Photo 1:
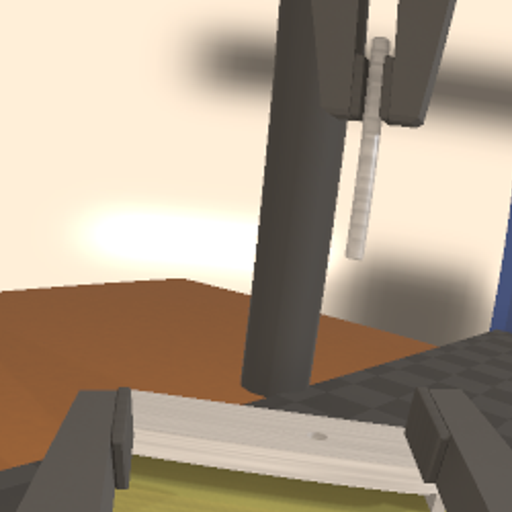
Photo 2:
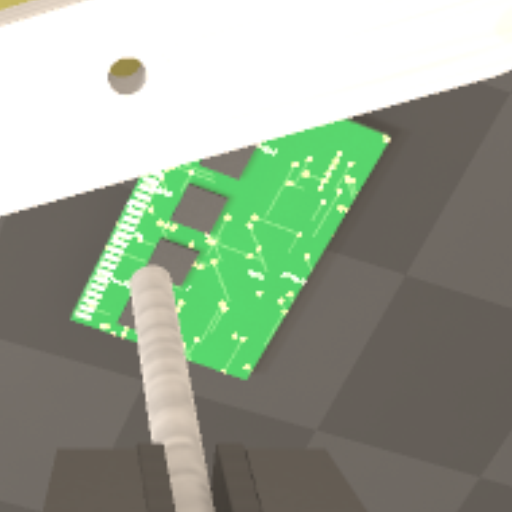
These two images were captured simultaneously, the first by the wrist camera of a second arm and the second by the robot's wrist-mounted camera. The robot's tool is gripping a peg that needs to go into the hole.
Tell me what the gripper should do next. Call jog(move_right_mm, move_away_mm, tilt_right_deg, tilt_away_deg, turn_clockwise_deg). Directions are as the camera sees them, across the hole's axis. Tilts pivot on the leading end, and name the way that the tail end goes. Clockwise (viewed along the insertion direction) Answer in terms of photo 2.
jog(2.3, -6.5, 1, -4, 0)
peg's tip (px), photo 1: (353, 259)
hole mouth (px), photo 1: (316, 435)
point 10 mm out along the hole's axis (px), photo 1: (324, 394)
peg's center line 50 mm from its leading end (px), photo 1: (381, 42)
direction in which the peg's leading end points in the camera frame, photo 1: [-0.13, 0.97, 0.22]
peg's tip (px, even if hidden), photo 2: (150, 280)
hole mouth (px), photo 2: (127, 76)
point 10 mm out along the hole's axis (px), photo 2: (134, 106)
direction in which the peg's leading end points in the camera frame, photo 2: [0.00, -0.62, 0.78]
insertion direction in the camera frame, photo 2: [0.00, -0.56, 0.83]
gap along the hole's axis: 39.6 mm
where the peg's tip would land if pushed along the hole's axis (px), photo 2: (119, 129)
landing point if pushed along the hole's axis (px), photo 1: (327, 427)

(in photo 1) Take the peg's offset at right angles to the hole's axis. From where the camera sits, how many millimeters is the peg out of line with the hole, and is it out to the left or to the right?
2.0 mm, to the right

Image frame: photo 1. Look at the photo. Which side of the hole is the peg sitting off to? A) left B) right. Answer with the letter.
B

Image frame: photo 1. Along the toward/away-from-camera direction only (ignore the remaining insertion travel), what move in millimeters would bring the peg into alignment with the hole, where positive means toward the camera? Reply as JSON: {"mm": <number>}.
{"mm": 6.7}

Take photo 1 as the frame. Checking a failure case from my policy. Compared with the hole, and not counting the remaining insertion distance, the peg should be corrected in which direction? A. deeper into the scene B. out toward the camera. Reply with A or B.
B
